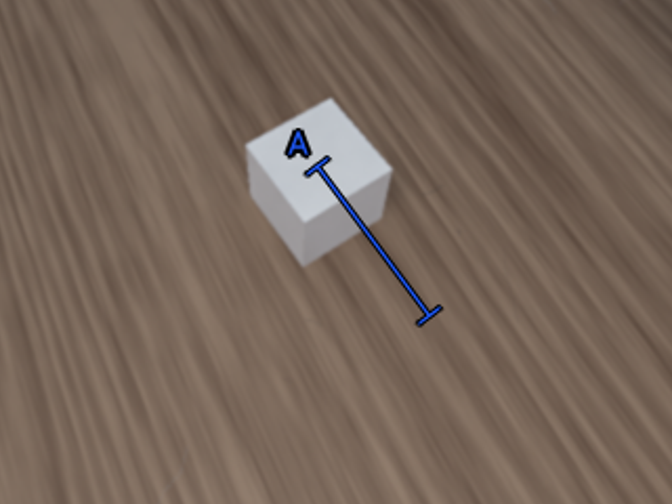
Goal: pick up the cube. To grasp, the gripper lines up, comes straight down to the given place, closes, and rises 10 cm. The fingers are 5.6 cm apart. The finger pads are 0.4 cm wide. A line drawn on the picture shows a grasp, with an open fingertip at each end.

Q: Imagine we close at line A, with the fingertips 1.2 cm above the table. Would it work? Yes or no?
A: No
